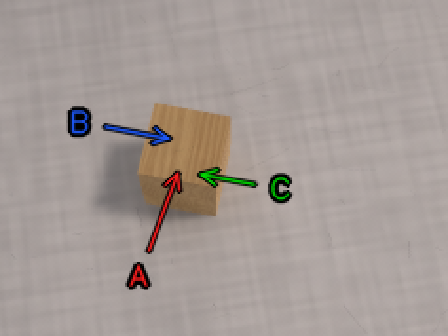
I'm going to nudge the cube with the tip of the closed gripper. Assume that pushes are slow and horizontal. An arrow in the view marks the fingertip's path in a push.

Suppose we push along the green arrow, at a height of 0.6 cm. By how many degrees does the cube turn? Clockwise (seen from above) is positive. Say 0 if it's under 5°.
0

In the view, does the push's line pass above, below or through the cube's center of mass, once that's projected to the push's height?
Through it

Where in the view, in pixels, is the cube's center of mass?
(186, 161)
